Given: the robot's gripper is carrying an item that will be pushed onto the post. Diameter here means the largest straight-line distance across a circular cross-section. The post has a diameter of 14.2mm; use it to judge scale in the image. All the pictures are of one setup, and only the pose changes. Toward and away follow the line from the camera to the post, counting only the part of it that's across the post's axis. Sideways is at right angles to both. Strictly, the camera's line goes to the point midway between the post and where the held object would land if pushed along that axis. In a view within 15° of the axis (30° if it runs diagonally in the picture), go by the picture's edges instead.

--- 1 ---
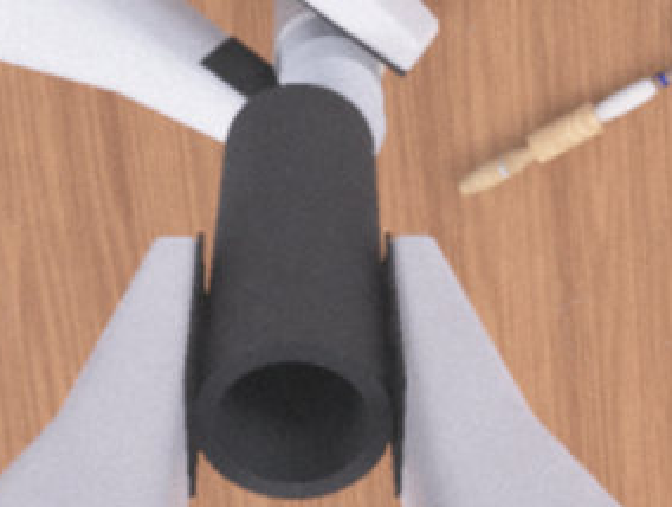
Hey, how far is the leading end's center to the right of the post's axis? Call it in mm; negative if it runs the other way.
-4.2
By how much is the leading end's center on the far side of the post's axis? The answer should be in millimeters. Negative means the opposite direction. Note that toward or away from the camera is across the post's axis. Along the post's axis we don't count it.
-2.6
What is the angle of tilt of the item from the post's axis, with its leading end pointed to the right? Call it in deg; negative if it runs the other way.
+1
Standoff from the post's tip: 4.0 mm

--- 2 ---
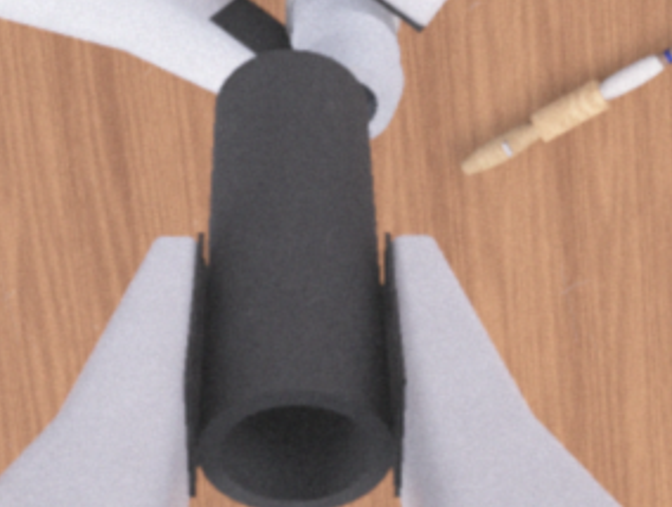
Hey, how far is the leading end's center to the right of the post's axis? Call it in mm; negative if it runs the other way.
-7.2
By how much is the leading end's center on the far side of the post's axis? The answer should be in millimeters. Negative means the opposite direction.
-0.7
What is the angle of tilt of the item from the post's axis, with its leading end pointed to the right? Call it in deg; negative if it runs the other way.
0
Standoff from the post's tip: 1.8 mm

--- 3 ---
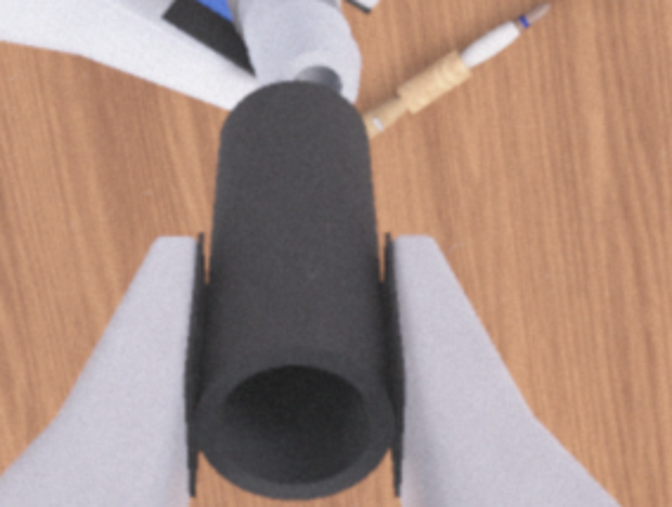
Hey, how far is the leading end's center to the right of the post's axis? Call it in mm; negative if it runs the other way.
-4.9
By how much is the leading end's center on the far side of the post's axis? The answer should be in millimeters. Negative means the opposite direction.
+1.3
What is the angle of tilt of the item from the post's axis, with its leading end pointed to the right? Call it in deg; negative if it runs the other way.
+8
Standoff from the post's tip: 9.4 mm

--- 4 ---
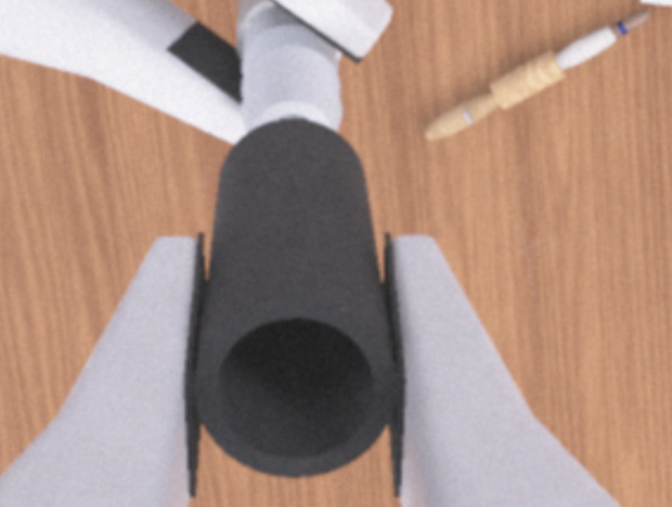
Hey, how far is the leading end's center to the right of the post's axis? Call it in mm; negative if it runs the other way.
-0.1
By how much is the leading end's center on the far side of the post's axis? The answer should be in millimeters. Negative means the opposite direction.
-2.9
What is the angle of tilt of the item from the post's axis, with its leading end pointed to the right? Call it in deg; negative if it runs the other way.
0
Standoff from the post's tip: 16.8 mm

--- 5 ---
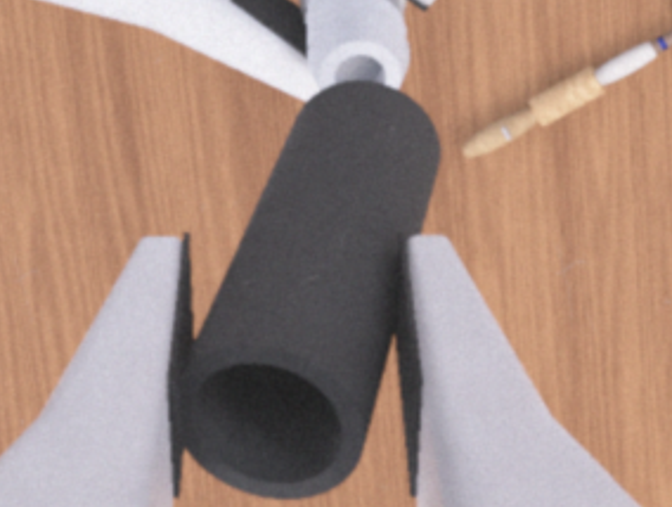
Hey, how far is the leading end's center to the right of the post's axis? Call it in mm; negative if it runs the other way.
0.0
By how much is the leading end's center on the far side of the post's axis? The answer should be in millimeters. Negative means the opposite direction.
0.0
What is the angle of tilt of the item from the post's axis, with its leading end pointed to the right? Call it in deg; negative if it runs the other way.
+13
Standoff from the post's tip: 18.4 mm

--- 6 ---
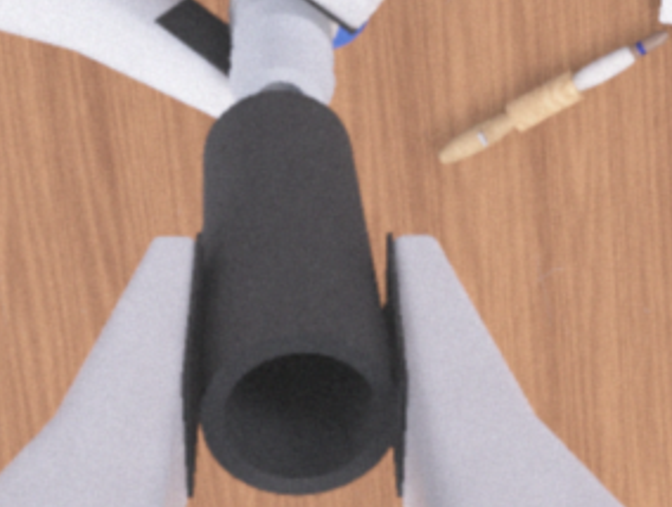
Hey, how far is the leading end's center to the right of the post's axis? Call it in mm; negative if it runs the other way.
-0.3
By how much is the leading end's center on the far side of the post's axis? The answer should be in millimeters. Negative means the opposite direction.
+1.7
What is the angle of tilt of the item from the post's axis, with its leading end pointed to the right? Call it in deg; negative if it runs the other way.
-3
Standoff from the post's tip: 10.3 mm

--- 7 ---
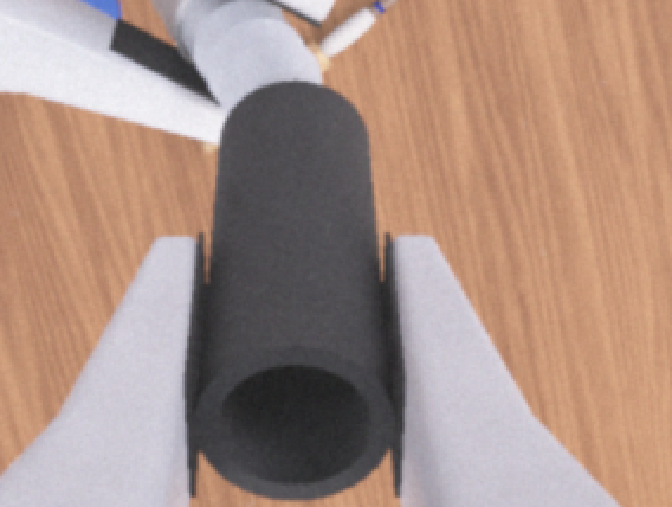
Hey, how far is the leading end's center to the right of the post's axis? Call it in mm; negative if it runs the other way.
-1.6
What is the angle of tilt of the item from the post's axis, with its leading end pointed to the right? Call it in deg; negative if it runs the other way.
+16
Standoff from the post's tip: 8.2 mm

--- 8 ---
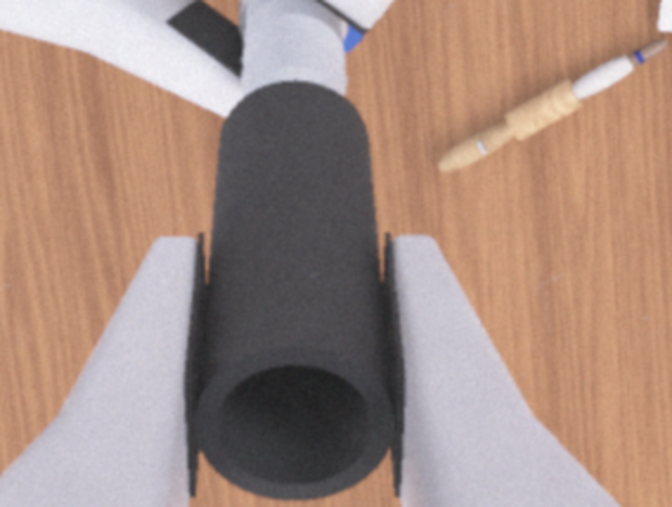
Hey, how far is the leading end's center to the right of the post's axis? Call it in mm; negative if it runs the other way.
0.0
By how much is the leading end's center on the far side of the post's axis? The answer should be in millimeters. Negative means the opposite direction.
0.0
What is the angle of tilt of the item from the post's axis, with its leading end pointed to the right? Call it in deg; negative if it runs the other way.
0
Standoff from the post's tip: 10.9 mm
